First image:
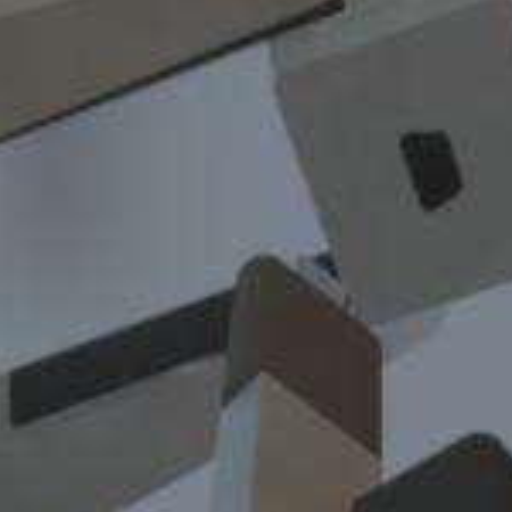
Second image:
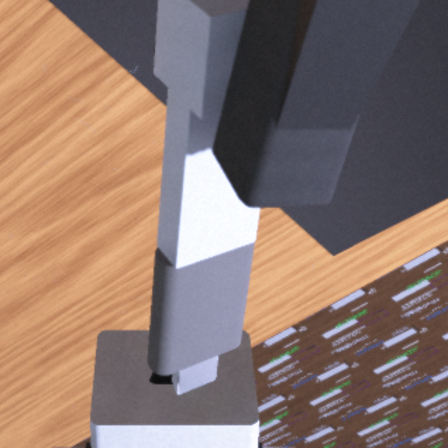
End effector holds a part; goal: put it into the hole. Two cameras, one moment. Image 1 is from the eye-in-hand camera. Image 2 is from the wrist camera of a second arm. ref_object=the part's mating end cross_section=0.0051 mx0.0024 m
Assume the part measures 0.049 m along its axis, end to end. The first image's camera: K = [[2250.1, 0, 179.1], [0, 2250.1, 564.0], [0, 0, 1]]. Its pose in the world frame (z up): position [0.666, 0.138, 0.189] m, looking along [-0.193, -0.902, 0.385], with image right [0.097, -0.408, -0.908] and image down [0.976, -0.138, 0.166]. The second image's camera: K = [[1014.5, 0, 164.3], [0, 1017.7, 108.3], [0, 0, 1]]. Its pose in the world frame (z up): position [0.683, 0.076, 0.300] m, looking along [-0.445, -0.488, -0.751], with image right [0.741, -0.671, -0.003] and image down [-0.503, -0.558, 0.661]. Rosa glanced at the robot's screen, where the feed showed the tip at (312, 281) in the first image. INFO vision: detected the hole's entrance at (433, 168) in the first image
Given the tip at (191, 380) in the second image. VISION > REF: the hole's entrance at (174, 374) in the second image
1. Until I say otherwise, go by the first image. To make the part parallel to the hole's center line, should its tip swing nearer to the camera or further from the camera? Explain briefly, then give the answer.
If it were straight, the part would be seen about 23° from end-on
It's seen about 28° from end-on
Its tail end leans 28 - 23 = 5° further from the camera, so its tip points nearer to the camera
=> Further
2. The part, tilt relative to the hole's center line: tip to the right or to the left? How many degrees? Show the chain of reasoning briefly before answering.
Tip at (312, 281)
20 mm back along its center line: (302, 439)
If it were straight, that would be at (328, 412)
The difference has a component of 31.3 px to the left
At about 16.99 px/mm, that's 31.3 / 16.99 = 1.8 mm
Its tail end leans asin(1.8 / 20) = 5° that way, so its tip points to the right
=> Right, 5°
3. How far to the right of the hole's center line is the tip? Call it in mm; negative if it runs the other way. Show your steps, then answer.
Tip at (312, 281), hole at (433, 168)
Gap along the axis ≈ 7.8 mm
Pushed straight in, it lands at (307, 238)
Its miss has a component of 136.6 px to the left
Scale that way ≈ 14.61 px/mm
Offset = 136.6 / 14.61 = 9.3 mm
=> -9.3
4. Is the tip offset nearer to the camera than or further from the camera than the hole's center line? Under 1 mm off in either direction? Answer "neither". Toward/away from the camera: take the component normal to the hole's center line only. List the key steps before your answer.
The first image: tip at (312, 281), hole at (433, 168)
The second image: tip at (191, 380), hole at (174, 374)
Let g be the gap along the axis, d the offset away from the first image's camera, and s the offset to the right in the first image
s ≈ -9.3 mm
In the first image it looks 4.9 mm out along the axis: 0.35 g + 0.93 d + 0.08 s = 4.9
In the second image it looks -0.6 mm out along the axis: 0.75 g - 0.08 d + 0.66 s = -0.6
Solving: g = 7.7 mm, d = 3.2 mm
=> Further
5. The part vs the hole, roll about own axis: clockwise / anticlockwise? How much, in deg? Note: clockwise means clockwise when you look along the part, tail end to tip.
Anticlockwise, 30°
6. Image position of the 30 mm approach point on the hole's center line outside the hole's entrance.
(481, 348)
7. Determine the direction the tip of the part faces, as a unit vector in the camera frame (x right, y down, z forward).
[0.08, -0.57, 0.82]
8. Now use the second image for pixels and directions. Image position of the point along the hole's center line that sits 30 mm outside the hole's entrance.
(175, 163)
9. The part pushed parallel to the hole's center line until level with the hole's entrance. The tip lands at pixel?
(190, 432)
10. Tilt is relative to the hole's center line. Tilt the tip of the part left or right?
Right
